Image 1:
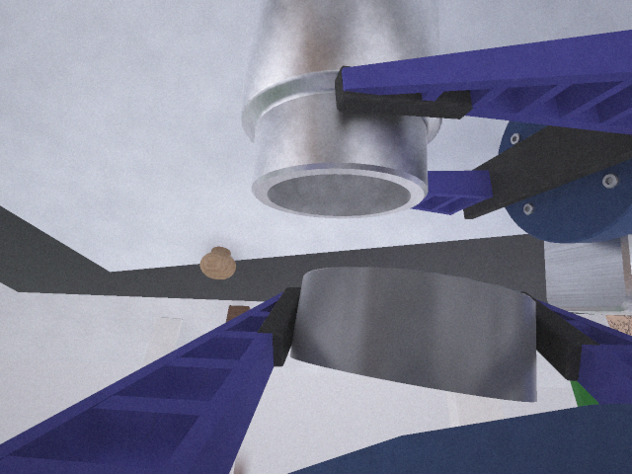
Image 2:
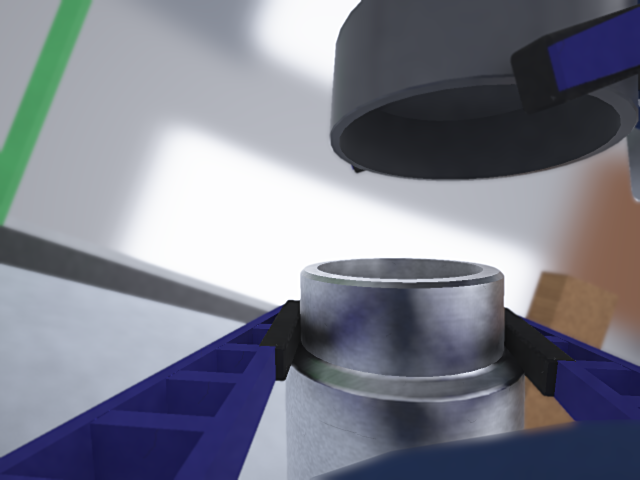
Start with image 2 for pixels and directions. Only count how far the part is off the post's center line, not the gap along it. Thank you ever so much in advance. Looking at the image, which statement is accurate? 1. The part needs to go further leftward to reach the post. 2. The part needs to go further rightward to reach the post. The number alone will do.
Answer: 1

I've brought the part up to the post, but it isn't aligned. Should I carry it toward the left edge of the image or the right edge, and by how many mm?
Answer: The left edge, 16 mm

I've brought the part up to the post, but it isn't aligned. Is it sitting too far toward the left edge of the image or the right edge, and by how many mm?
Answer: The right edge, 16 mm

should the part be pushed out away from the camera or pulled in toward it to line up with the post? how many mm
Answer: pushed out away from the camera, 15 mm

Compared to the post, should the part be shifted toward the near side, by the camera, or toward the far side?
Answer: Toward the far side, 15 mm.

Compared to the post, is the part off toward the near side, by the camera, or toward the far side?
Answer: Toward the near side, 15 mm.

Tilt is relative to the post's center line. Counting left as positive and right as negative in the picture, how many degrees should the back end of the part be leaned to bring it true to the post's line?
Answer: 2.3°

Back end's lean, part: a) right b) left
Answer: a

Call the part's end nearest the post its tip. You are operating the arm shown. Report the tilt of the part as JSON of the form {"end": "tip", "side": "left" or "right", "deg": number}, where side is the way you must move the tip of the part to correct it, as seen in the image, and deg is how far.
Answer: {"end": "tip", "side": "right", "deg": 2.3}

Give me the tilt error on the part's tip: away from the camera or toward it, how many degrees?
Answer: Toward the camera, 8.9°

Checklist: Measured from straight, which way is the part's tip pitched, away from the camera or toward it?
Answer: The tip is pitched 8.9° toward the camera.

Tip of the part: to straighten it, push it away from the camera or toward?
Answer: Away
